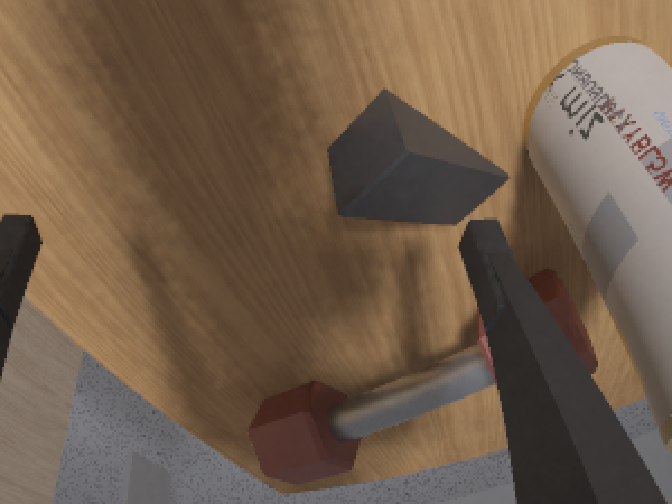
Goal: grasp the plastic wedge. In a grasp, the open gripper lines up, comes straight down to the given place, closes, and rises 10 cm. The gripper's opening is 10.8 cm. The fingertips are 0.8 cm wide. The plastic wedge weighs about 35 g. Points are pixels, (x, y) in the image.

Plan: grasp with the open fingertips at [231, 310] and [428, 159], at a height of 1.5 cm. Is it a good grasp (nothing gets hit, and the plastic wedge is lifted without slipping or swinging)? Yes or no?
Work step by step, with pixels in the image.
Way in: a finger hits the plastic wedge at [429, 170].
Answer: No
